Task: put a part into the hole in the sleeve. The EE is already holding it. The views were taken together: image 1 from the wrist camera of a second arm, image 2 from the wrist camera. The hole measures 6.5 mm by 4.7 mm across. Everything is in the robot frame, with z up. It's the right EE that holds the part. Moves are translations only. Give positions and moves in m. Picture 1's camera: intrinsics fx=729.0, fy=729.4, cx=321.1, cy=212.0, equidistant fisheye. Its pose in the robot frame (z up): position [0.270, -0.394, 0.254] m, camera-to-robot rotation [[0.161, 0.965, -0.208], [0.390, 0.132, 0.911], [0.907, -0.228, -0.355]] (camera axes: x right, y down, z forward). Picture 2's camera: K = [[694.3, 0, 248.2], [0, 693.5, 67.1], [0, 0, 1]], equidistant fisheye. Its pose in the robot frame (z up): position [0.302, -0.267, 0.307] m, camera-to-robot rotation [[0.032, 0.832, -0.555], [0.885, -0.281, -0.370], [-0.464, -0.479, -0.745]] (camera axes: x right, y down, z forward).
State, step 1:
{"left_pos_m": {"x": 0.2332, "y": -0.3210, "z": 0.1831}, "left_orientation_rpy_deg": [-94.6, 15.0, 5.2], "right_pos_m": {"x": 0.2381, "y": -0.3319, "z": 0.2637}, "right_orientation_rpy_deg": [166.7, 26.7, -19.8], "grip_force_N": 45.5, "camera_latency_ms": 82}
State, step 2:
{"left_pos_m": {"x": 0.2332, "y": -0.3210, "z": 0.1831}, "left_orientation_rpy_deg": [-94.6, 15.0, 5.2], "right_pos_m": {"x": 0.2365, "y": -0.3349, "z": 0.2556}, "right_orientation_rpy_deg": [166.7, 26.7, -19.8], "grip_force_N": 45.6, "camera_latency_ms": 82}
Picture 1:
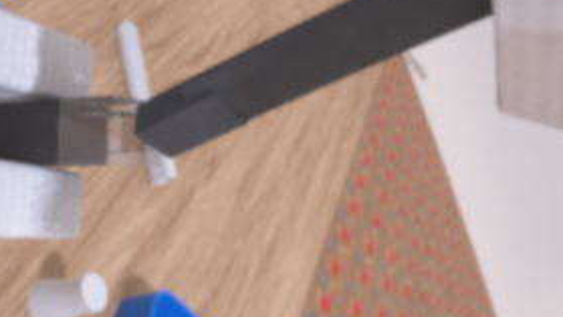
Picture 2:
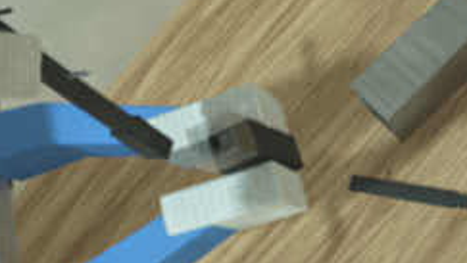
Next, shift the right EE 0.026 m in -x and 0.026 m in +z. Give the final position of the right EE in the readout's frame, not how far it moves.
{"x": 0.2105, "y": -0.3349, "z": 0.2816}
